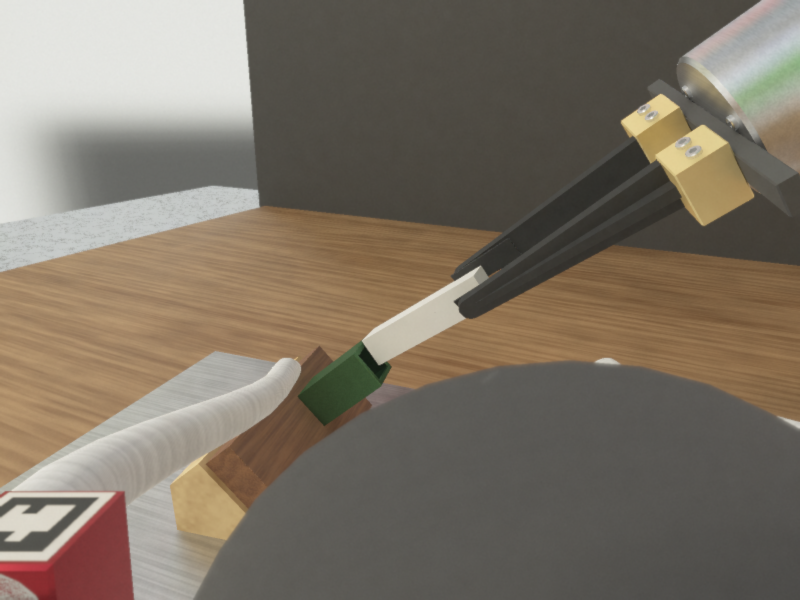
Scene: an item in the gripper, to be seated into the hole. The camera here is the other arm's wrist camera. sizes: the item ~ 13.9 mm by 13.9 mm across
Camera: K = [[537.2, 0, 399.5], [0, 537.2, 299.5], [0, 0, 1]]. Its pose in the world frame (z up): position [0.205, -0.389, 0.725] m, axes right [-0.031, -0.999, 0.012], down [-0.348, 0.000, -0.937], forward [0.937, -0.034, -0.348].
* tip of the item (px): x=376, y=346
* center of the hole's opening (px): x=373, y=360
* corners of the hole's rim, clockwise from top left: x=368, y=342, x=387, y=365, x=379, y=379, x=359, y=355
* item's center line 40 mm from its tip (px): x=442, y=309
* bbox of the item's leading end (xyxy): [361, 328, 390, 365]
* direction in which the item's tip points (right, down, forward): [-0.75, 0.45, 0.49]
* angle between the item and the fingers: 7 deg
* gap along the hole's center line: 0.0016 m
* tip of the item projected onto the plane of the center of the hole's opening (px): x=373, y=348
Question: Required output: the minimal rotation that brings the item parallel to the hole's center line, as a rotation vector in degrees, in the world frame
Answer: [-3, 6, 5]
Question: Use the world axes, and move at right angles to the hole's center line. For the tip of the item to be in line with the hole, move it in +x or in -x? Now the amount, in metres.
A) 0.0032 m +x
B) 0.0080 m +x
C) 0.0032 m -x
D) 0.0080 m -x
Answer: D
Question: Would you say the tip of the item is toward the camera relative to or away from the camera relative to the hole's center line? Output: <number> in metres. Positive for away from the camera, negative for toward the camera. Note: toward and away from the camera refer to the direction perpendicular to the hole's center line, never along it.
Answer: 0.0070
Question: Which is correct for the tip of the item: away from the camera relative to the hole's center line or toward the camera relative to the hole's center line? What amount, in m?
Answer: away, 0.0070 m
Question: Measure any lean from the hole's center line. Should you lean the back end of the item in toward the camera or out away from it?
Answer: away
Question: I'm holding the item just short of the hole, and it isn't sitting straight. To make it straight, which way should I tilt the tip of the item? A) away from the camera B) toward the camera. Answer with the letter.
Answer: B
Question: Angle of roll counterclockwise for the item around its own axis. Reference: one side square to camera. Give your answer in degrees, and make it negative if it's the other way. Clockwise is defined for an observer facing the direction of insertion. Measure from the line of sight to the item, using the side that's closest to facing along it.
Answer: 10
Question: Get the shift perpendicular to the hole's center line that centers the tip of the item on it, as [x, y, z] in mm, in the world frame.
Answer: [-8.0, 0.0, -2.3]
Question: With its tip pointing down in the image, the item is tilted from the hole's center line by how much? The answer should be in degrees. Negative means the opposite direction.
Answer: -6
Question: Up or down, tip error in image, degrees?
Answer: Up 6°
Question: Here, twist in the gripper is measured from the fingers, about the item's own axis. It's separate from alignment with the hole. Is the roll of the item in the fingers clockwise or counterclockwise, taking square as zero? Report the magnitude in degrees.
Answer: clockwise, 23 deg
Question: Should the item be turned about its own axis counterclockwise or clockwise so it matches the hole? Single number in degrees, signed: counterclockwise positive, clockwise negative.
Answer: 3
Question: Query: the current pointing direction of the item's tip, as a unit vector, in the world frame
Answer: [0.32, 0.73, -0.60]
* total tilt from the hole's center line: 8 deg
